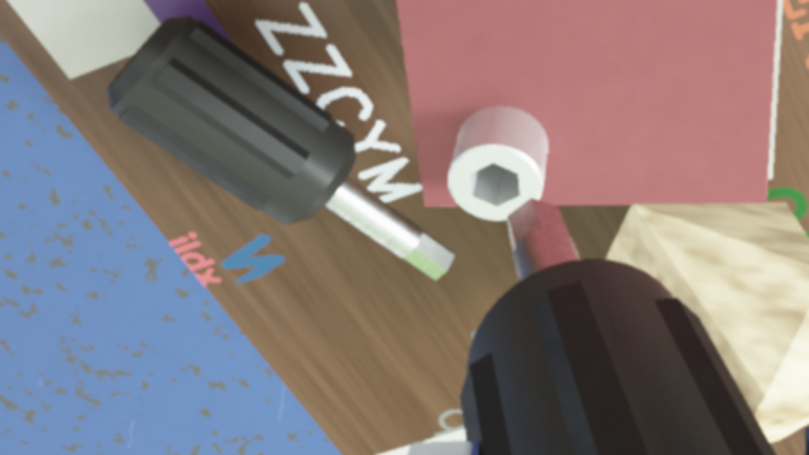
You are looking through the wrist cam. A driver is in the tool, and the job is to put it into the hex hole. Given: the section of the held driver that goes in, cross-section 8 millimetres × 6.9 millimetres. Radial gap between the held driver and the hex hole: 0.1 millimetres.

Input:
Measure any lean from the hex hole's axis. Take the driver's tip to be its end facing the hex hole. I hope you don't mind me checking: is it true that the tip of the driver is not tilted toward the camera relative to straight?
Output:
Yes

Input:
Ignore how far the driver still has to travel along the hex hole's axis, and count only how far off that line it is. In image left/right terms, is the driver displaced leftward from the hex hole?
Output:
No

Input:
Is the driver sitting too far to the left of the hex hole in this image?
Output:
No

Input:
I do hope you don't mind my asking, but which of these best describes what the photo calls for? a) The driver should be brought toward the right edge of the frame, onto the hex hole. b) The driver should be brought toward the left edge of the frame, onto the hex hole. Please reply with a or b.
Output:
b

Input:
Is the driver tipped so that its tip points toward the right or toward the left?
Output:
Its tip points toward the left.

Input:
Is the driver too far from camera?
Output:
No
